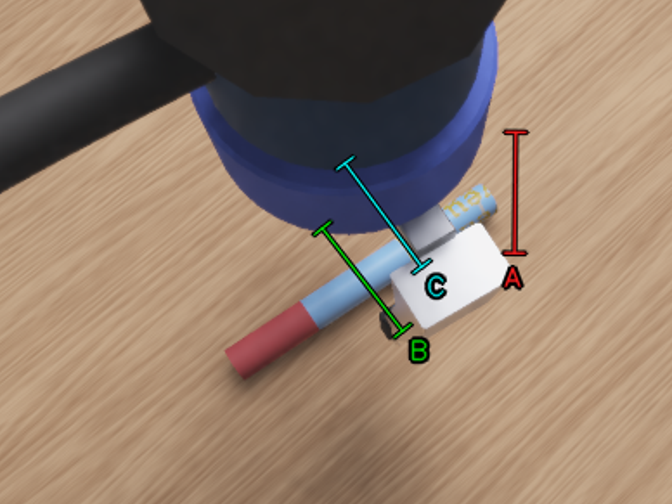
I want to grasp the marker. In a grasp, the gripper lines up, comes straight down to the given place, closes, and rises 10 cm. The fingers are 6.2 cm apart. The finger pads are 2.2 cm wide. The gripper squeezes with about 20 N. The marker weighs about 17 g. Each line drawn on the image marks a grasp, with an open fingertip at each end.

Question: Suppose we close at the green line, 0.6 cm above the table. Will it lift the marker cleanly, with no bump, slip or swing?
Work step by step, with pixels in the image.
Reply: Open fingertips: (322, 228) and (402, 330)
Way in: clear.
The fingers overlap it by 1.0 cm from their tips.
Width at the pads: 1.6 cm
Once gripped, the pads press on it head-on.
Weight: about 17 g
Center of mass: (363, 280), 0.0 cm horizontally from the middle of where it's gripped
The pads can hold that.
Answer: Yes.
